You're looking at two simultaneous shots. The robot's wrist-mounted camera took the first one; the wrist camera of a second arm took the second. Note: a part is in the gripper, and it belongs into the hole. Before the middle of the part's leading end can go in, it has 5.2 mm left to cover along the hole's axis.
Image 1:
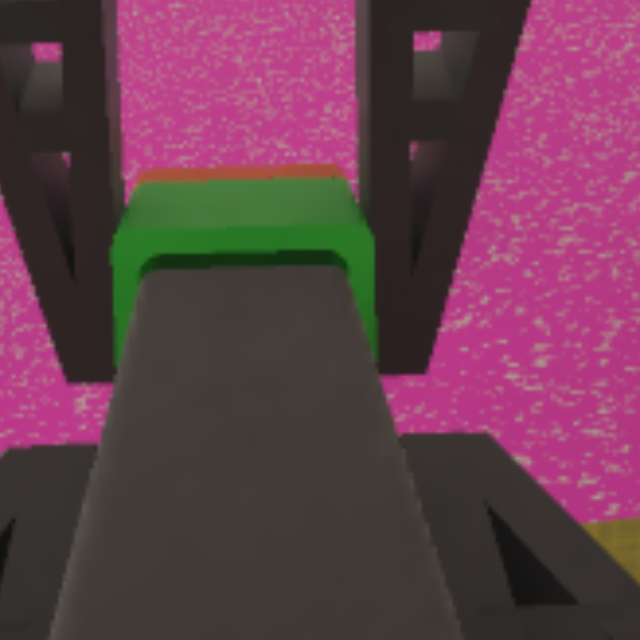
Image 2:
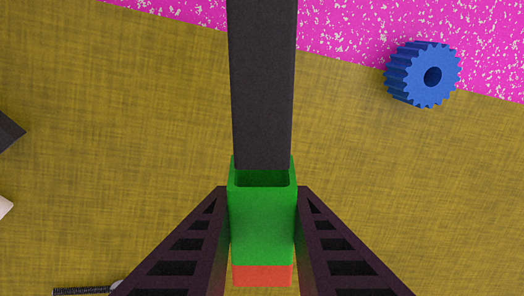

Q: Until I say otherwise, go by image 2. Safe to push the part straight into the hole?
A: Yes. It's lined up and straight, so push it straight in.
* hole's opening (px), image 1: [246, 355]
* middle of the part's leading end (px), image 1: [246, 371]
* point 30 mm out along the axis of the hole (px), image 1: [249, 463]
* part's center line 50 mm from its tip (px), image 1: [253, 605]
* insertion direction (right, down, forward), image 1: [-0.01, -0.15, 0.99]
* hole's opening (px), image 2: [261, 170]
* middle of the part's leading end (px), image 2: [262, 155]
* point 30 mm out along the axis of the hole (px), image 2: [261, 63]
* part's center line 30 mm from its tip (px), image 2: [262, 40]
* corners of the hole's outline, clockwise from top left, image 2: [236, 156], [287, 156], [290, 187], [233, 187]
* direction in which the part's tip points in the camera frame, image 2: [0.00, 0.86, 0.51]
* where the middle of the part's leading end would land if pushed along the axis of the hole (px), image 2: [262, 170]
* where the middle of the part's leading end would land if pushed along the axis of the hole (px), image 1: [246, 355]
